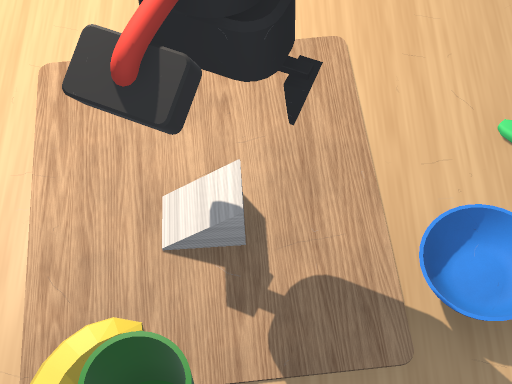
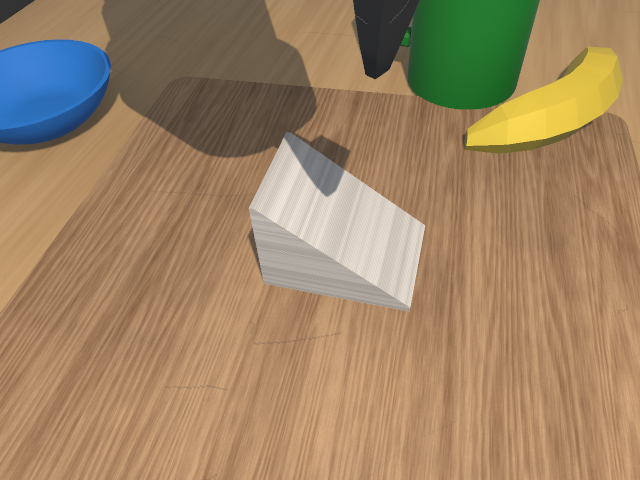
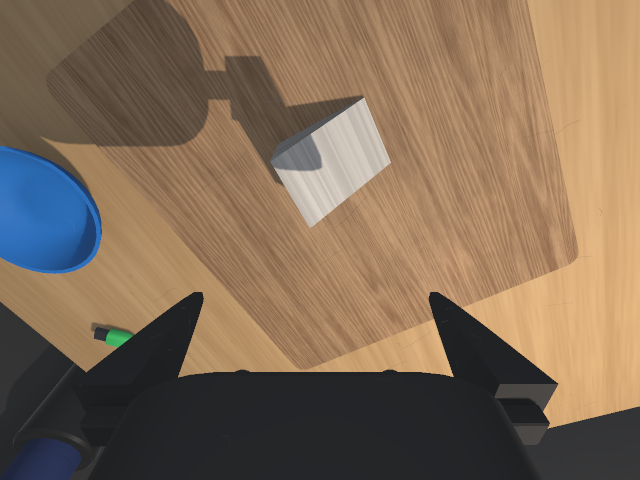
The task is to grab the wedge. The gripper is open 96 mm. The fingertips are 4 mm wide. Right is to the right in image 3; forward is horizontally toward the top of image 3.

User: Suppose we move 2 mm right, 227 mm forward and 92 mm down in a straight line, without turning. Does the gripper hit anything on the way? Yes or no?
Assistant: Yes
